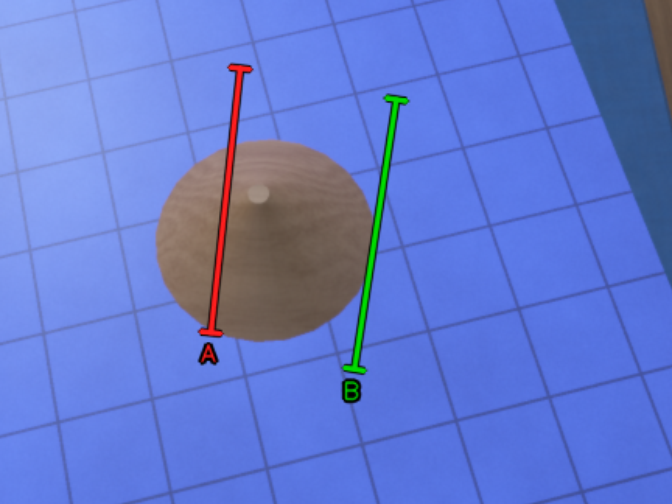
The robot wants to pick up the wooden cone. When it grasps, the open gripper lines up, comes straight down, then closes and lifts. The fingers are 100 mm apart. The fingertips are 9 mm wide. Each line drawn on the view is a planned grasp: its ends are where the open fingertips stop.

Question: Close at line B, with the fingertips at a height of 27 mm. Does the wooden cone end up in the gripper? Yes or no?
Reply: No
